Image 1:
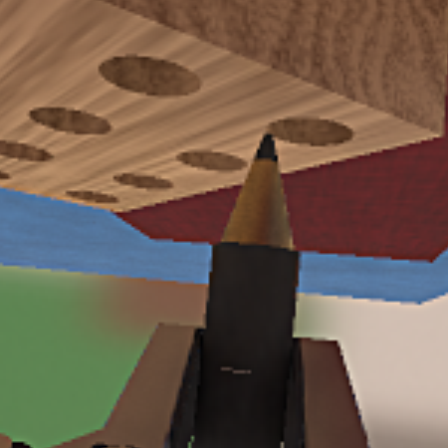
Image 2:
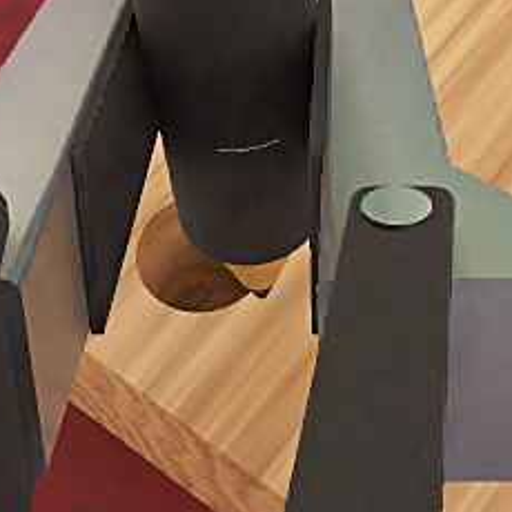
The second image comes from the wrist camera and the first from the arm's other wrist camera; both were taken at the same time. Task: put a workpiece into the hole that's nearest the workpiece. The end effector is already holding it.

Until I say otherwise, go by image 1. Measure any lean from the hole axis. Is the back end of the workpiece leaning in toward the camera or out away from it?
away
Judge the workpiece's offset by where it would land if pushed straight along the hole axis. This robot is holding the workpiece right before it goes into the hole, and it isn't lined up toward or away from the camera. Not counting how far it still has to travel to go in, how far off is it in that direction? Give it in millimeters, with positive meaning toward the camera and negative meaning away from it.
+8.1 mm
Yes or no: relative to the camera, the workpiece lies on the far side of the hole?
No
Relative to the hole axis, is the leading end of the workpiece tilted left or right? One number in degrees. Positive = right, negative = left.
0
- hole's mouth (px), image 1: (309, 132)
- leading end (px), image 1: (268, 134)
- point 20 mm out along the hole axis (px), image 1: (300, 230)
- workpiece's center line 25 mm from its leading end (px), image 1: (255, 265)
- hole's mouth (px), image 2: (202, 251)
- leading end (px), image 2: (261, 293)
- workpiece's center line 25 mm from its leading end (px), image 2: (248, 185)
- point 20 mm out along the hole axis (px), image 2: (186, 171)
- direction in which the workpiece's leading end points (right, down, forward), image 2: [0.00, 0.61, 0.79]
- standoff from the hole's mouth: 3.7 mm
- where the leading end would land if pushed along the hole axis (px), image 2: (263, 306)
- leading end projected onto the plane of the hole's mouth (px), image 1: (270, 115)
